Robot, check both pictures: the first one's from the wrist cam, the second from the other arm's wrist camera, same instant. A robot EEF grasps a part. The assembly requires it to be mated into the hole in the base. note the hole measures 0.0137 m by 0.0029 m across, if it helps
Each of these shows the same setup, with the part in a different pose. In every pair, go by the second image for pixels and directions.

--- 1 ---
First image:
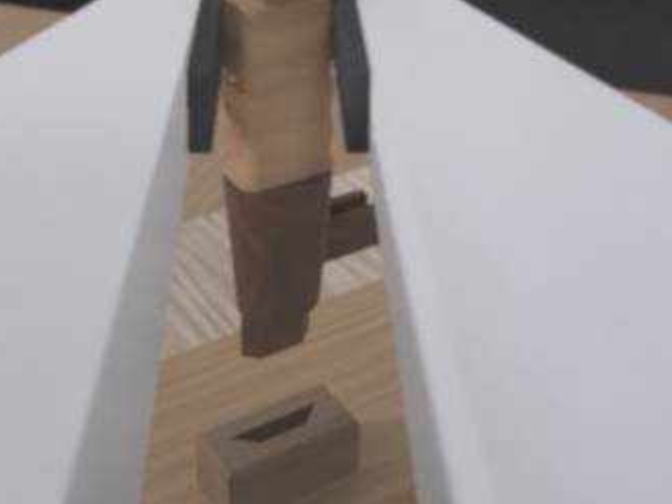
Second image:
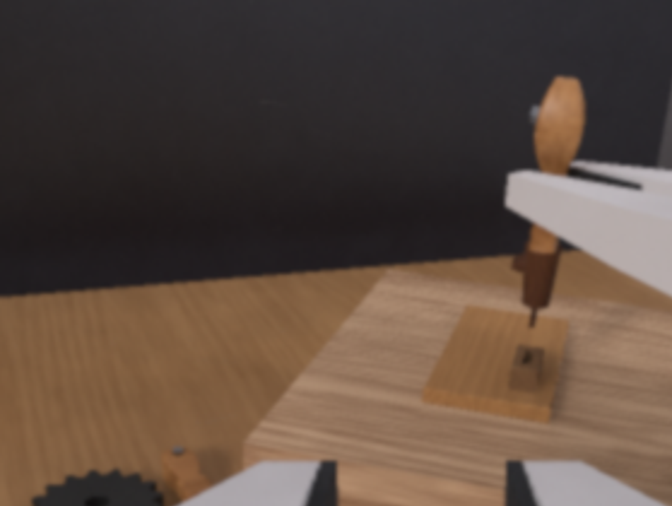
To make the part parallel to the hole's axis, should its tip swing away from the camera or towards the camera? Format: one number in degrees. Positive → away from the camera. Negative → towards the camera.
0

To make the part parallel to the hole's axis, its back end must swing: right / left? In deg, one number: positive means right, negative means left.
0
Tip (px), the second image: [532, 323]
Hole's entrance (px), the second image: [528, 357]
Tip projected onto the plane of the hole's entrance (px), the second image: [528, 357]

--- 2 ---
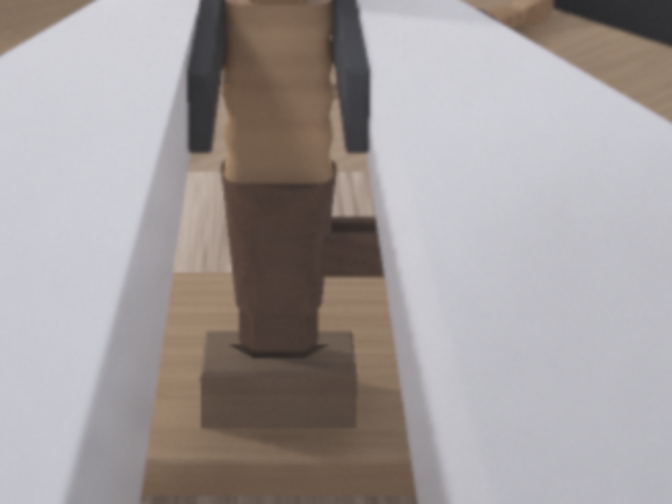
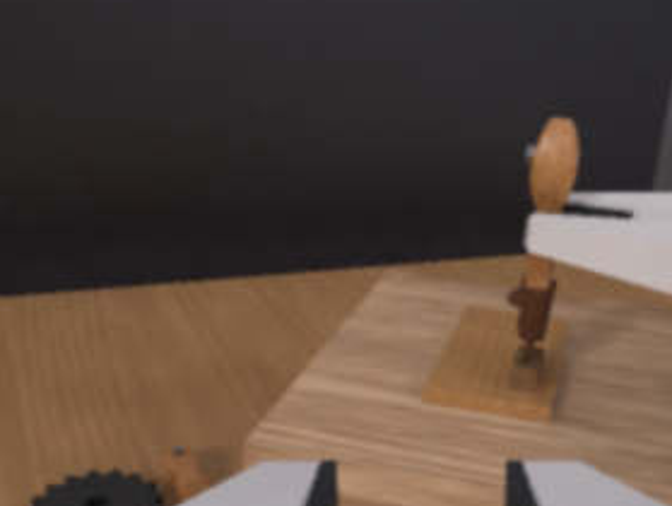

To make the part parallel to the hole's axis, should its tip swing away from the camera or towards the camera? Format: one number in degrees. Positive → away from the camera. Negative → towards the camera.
0

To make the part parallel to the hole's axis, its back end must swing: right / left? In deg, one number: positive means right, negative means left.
0
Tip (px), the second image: [528, 355]
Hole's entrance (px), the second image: [528, 357]
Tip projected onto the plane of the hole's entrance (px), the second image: [528, 357]

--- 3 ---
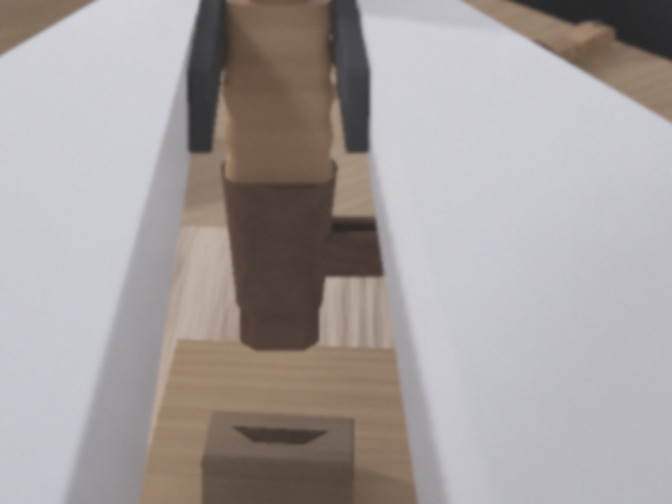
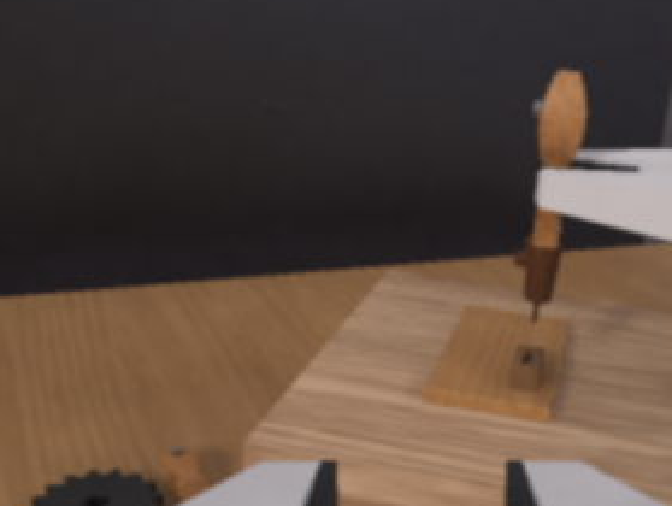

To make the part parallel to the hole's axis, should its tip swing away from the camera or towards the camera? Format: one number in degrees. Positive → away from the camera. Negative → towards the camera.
0

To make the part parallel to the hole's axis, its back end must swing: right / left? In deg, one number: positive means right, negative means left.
0
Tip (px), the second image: [534, 318]
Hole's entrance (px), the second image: [528, 357]
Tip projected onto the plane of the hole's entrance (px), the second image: [529, 357]
